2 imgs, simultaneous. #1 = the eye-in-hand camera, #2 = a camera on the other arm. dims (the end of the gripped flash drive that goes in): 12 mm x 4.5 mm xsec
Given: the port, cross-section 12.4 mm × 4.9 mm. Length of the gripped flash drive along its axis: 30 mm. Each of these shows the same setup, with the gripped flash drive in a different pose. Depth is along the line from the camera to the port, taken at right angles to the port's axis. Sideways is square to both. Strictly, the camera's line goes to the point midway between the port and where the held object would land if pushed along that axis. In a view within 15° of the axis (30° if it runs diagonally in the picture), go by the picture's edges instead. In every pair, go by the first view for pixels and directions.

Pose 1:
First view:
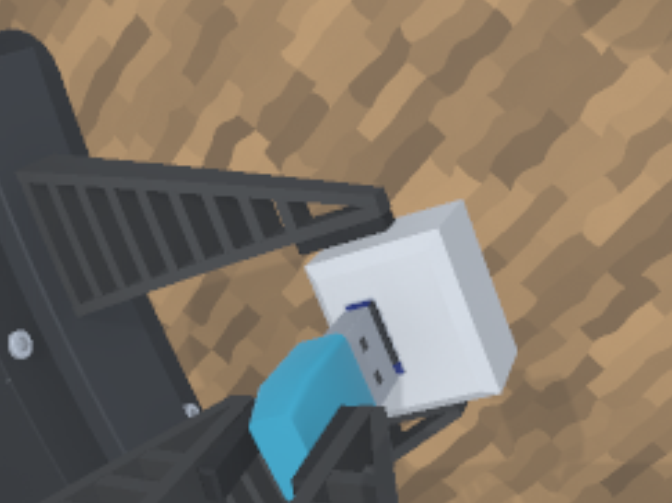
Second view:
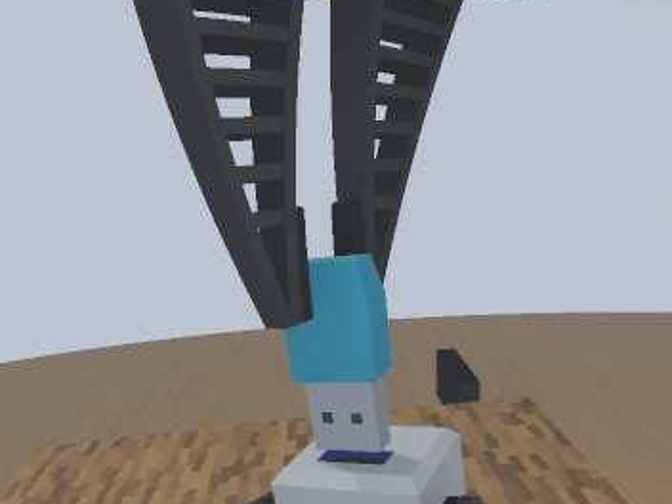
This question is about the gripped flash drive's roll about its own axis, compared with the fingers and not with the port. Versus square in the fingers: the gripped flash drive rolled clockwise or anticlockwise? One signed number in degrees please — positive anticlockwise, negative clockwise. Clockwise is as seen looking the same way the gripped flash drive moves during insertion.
17

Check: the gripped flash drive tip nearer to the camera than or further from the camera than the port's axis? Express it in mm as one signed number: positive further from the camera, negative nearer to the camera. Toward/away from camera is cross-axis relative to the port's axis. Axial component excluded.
0.1

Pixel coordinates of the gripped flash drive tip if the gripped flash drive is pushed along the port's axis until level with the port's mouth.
[374, 340]

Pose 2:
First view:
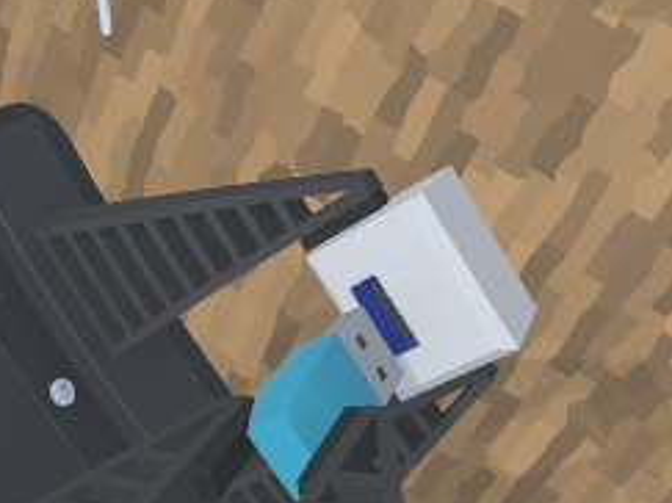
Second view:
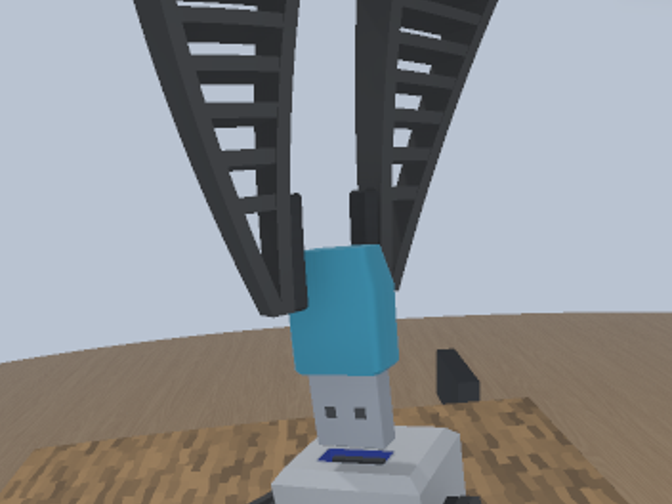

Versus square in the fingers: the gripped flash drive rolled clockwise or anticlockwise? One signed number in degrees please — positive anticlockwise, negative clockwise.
27

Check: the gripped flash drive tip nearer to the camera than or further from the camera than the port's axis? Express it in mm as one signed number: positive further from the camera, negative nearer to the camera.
2.8

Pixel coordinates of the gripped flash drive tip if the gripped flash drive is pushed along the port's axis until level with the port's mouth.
[380, 333]

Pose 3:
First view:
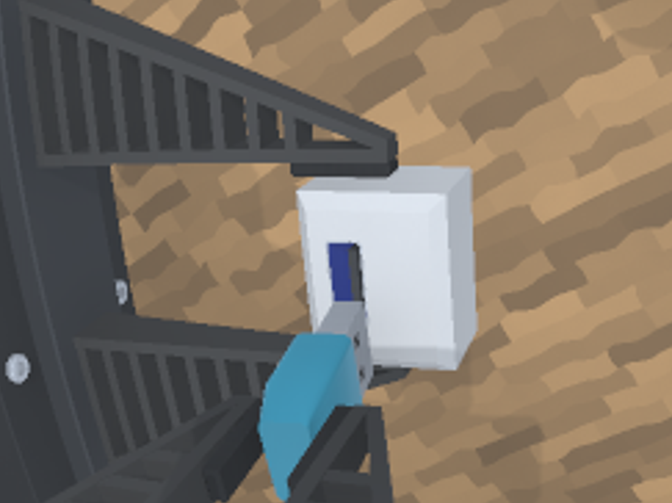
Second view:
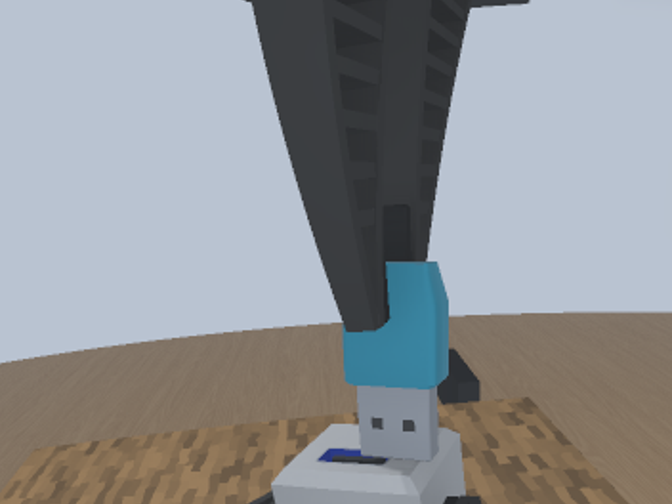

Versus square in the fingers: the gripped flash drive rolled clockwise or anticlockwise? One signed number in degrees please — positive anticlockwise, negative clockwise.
0

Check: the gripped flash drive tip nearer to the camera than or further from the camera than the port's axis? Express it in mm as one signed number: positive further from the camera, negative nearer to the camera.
5.7

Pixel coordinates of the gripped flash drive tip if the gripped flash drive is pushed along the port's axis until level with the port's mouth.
[355, 335]

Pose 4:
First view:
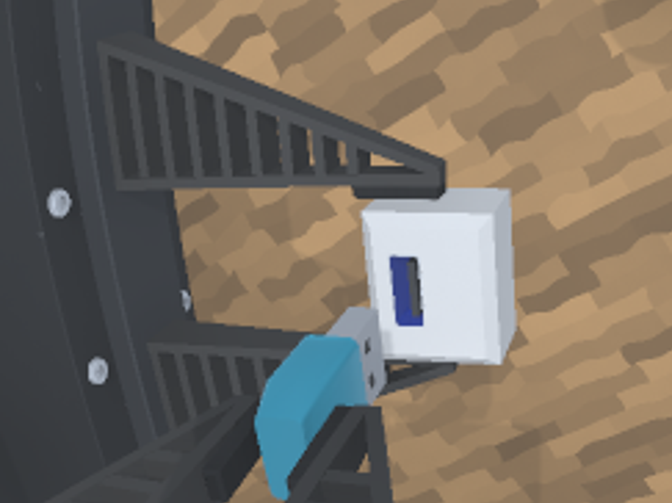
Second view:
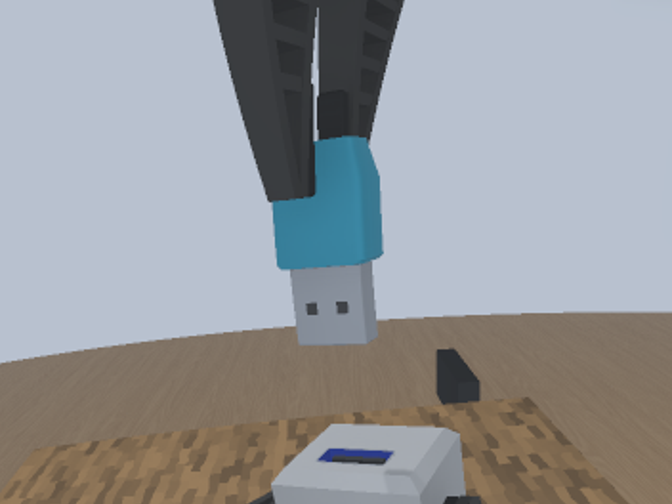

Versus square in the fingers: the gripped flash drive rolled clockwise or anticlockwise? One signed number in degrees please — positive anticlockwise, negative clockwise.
0

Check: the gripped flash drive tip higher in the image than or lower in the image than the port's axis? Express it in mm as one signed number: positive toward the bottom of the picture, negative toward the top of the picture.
0.0

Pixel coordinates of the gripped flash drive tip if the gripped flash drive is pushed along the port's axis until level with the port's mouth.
[406, 291]
